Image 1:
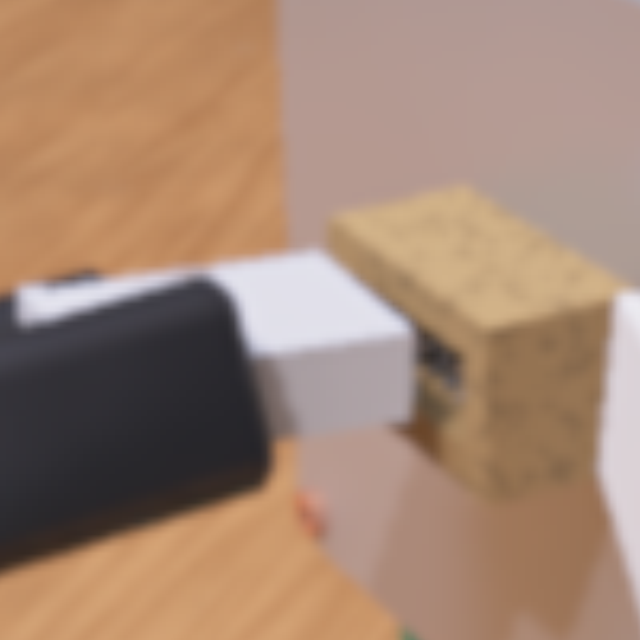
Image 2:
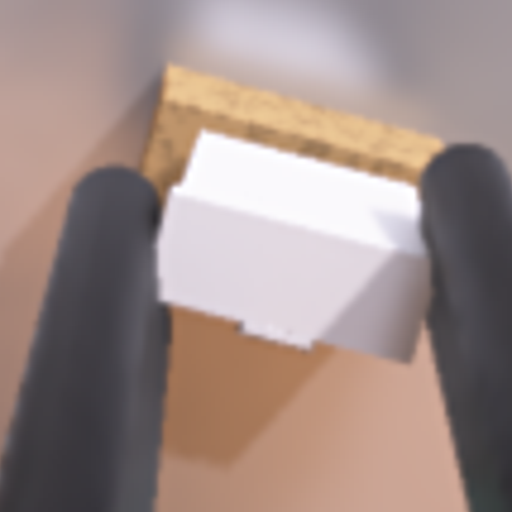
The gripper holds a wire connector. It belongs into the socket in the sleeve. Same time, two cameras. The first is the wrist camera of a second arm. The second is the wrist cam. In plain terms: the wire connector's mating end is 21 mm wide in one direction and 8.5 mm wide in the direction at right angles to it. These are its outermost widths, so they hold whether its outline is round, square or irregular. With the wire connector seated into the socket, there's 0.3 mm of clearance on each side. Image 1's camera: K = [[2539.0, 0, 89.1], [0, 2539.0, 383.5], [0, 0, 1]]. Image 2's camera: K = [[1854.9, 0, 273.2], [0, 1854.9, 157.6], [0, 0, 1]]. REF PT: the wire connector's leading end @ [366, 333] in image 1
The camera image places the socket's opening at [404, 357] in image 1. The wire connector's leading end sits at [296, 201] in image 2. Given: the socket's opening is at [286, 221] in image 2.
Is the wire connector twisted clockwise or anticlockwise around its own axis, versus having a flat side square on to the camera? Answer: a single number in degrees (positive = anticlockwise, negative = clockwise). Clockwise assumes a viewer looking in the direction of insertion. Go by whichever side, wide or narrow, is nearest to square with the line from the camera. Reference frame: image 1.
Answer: -24
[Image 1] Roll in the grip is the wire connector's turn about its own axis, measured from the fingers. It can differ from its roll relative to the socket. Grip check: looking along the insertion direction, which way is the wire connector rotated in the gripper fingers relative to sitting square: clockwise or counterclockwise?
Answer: Clockwise
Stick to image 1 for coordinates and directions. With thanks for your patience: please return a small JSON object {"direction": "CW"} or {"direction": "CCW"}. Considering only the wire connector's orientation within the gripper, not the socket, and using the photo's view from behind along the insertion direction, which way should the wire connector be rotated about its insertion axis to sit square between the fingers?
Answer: {"direction": "CCW"}
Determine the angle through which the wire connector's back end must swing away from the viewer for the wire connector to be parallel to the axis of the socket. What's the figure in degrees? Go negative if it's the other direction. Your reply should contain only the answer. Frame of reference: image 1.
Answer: -2
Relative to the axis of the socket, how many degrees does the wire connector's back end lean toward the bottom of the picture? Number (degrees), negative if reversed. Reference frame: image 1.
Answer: -5
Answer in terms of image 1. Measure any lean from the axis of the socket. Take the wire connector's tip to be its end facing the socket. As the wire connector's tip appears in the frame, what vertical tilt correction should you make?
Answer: Tip tilted up
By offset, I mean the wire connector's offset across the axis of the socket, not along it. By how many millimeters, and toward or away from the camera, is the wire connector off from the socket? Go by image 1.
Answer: 1 mm toward the camera.
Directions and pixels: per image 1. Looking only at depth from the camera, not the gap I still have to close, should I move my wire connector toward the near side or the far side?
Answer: Toward the far side.
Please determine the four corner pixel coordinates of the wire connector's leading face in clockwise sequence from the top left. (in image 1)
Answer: [321, 252], [416, 329], [413, 419], [320, 336]
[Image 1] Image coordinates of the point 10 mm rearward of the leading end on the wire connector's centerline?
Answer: [264, 348]
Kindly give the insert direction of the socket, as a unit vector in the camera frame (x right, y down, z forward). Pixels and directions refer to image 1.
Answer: [0.92, -0.23, 0.31]
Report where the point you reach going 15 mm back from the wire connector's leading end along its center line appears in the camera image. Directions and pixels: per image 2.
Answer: [294, 237]
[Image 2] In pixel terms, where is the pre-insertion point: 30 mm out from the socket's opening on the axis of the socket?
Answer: [299, 329]
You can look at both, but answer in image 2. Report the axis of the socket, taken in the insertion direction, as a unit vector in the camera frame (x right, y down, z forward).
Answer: [-0.03, -0.27, 0.96]
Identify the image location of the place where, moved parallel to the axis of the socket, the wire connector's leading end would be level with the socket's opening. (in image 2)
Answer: [295, 189]
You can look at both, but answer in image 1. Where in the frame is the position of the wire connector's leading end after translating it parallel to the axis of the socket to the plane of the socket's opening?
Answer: [403, 323]
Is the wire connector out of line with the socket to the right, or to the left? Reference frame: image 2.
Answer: right
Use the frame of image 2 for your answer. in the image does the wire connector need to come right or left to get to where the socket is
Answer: left
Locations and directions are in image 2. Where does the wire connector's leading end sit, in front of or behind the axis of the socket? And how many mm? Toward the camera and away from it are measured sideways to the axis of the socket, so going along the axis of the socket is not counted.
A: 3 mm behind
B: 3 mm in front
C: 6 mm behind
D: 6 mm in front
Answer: B
